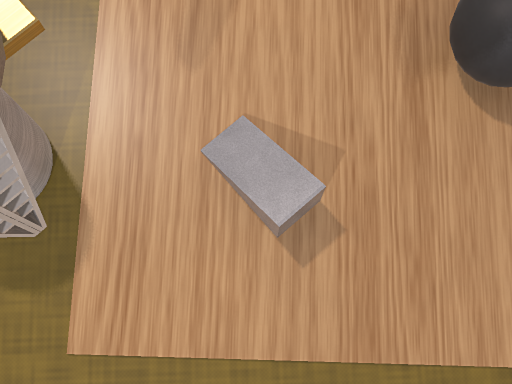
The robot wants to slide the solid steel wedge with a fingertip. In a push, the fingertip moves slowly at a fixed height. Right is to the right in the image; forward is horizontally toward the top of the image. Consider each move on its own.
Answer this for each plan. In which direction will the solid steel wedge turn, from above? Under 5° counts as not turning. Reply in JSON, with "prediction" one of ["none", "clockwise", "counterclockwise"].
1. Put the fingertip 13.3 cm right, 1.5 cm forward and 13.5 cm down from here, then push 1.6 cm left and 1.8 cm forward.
{"prediction": "none"}
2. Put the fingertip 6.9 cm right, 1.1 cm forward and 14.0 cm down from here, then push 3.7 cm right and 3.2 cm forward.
{"prediction": "counterclockwise"}
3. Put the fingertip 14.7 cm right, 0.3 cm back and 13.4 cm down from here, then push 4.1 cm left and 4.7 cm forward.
{"prediction": "none"}
